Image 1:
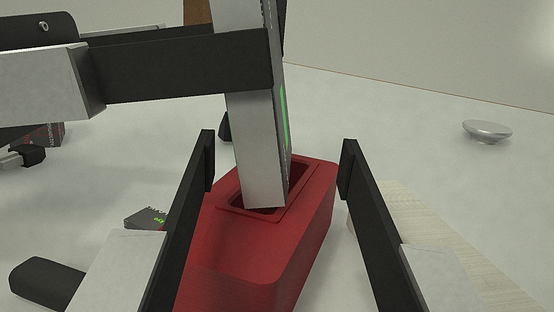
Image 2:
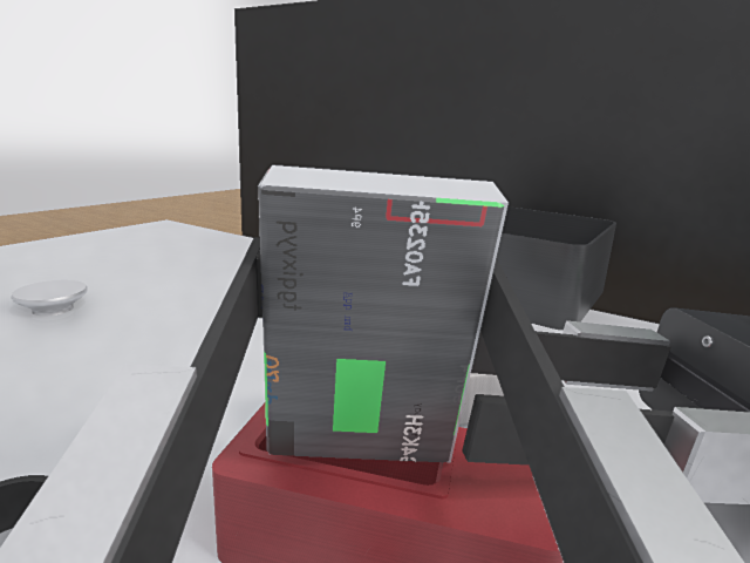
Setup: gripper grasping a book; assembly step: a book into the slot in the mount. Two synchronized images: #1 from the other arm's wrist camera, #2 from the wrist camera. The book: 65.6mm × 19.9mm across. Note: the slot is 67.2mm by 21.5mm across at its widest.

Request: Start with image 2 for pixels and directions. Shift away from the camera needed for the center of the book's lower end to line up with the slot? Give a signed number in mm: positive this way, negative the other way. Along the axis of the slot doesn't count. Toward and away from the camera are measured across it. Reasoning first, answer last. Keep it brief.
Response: Image 2: lower end at [359, 439], slot at [349, 446]
Image 1: lower end at [270, 174], slot at [274, 180]
Let g be the gap along the axis, d the offset away from image 2's camera, and s the offset to the right in image 2
s ≈ 3.4 mm
In image 2 it looks 2.7 mm out along the axis: 0.8 g + 0.6 d - 0.01 s = 2.7
In image 1 it looks -2.1 mm across the axis (right is positive): 1.0 d - 0.05 s = -2.1
Solving: g = 4.9 mm, d = -1.9 mm
Final answer: 1.9

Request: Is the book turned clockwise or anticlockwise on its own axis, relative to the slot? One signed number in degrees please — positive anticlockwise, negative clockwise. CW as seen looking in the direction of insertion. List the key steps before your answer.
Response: Across its lower end, its midline runs from [271, 435] to [445, 443]
Matched to the slot, that would run from [278, 417] to [445, 461]
So it's rolled about 16° anticlockwise
Final answer: 16

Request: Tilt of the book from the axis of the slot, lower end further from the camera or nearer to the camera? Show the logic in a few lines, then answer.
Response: If it were straight, the book would be seen about 54° from end-on
It's seen about 43° from end-on
Its tail end leans 54 - 43 = 11° nearer to the camera, so its lower end points further from the camera
Final answer: further

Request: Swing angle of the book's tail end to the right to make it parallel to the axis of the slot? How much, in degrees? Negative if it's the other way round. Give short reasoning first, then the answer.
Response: Lower end at [359, 439]
50 mm back along its center line: [369, 327]
If it were straight, that would be at [365, 313]
The difference has a component of 4.9 px to the right
At about 3.02 px/mm, that's 4.9 / 3.02 = 1.6 mm
Its tail end leans asin(1.6 / 50) = 2° that way, so its lower end points to the left
Final answer: -2
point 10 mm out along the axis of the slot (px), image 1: [276, 162]
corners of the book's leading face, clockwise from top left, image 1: [260, 151], [290, 149], [285, 205], [244, 208]
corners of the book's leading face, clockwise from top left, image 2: [275, 417], [442, 425], [449, 462], [267, 454]
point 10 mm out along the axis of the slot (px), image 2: [350, 423]
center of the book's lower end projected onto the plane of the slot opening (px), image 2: [358, 449]
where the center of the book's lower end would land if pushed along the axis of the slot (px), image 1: [270, 182]

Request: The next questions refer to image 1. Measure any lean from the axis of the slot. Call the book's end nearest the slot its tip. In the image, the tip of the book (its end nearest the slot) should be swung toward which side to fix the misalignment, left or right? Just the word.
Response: left

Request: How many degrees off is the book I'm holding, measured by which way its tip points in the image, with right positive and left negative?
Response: 11°
